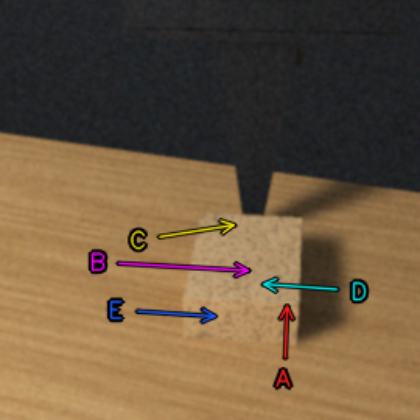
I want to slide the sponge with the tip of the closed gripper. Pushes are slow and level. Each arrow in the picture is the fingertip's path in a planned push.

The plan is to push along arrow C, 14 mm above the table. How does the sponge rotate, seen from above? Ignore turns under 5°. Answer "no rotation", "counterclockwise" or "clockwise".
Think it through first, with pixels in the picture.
The push goes from (159, 236) to (233, 225).
In the picture, it goes mostly right.
The center of mass is at (245, 274).
The push's line passes above the center of mass.
Pushing right, above the center of mass, turns it clockwise.
Answer: clockwise
